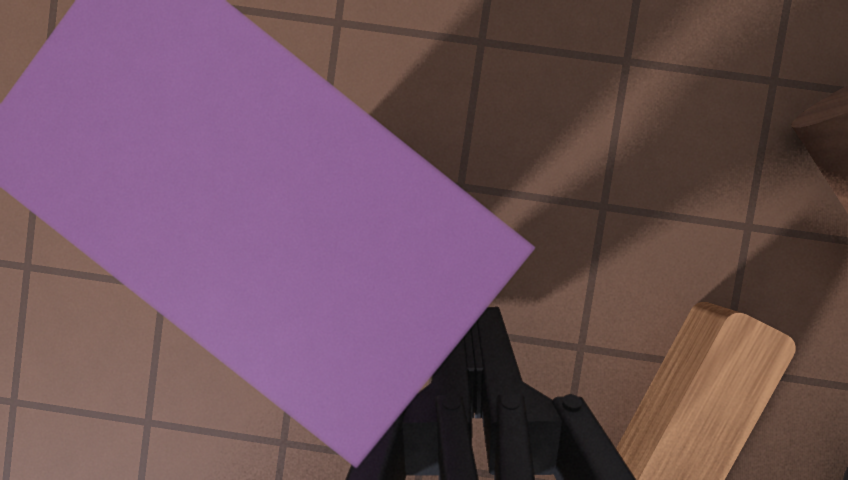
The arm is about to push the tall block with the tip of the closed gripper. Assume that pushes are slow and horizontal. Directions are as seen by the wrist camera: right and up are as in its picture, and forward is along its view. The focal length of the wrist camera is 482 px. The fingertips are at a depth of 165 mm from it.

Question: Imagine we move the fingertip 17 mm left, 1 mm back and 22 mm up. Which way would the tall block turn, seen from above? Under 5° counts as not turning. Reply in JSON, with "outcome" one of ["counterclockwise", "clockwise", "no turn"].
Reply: {"outcome": "no turn"}
